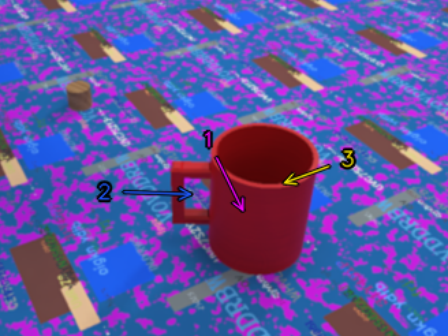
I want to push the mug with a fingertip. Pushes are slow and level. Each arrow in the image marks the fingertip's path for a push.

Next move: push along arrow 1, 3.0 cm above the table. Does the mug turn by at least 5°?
Yes
